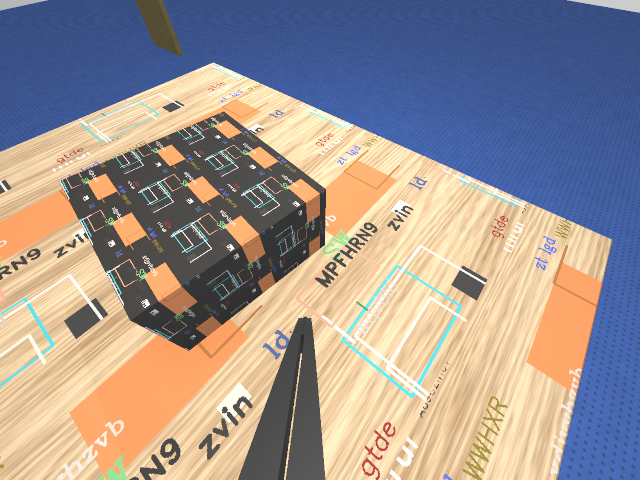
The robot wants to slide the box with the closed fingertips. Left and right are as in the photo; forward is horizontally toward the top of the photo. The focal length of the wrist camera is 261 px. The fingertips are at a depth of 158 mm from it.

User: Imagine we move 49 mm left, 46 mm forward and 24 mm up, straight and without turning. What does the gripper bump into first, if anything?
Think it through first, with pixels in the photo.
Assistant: Path of the gripper's tip: (305, 325) to (227, 240)
Height above the table: 76 mm to 100 mm
Nothing is in the way.
Answer: Nothing
